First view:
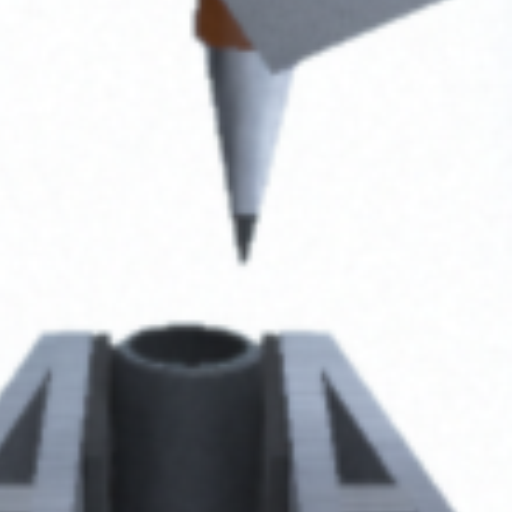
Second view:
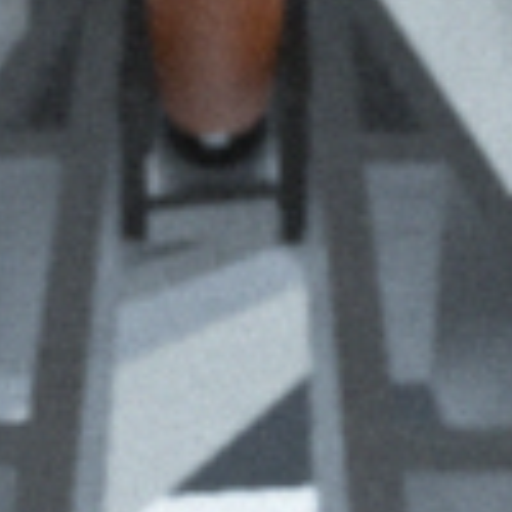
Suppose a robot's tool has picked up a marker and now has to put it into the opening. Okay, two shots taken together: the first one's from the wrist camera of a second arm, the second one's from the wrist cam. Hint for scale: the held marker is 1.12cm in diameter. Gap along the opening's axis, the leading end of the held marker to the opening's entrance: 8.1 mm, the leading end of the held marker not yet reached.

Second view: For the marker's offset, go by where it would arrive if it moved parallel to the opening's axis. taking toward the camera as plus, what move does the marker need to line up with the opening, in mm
-5.0 mm

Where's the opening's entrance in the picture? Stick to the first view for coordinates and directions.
(188, 344)

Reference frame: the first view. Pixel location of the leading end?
(242, 265)

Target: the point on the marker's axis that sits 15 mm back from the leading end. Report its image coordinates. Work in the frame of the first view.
(248, 110)

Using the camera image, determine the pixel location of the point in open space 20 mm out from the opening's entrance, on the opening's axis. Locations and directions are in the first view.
(192, 140)

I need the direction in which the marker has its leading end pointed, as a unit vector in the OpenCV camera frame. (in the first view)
[-0.03, 0.99, 0.16]

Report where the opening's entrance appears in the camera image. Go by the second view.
(214, 117)

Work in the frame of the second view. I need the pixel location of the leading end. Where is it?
(214, 141)

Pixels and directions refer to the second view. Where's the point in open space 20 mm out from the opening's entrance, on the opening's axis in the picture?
(214, 56)

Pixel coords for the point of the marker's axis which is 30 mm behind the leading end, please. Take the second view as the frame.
(215, 47)

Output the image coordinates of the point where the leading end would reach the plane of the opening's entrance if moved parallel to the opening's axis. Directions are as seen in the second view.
(214, 163)

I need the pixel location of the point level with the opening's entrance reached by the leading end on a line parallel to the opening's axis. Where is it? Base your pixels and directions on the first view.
(240, 346)
